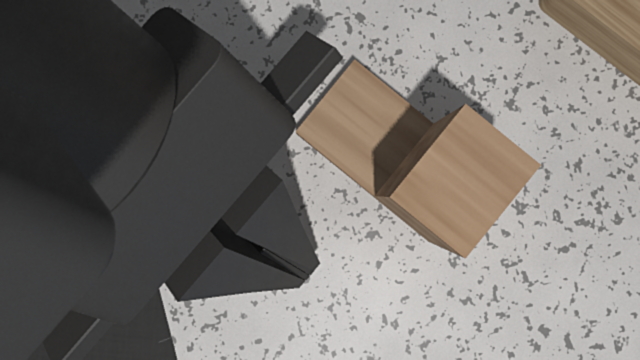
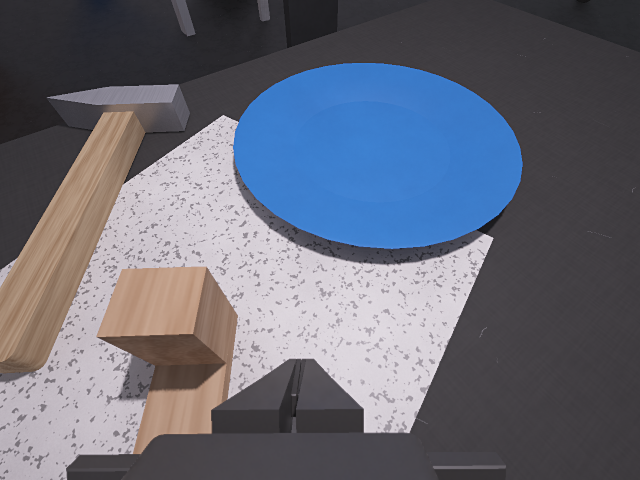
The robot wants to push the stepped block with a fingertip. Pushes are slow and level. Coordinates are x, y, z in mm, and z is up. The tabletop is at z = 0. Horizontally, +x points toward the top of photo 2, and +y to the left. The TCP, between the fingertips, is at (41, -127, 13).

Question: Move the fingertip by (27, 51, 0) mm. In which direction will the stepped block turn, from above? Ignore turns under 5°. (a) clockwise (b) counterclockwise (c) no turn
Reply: b
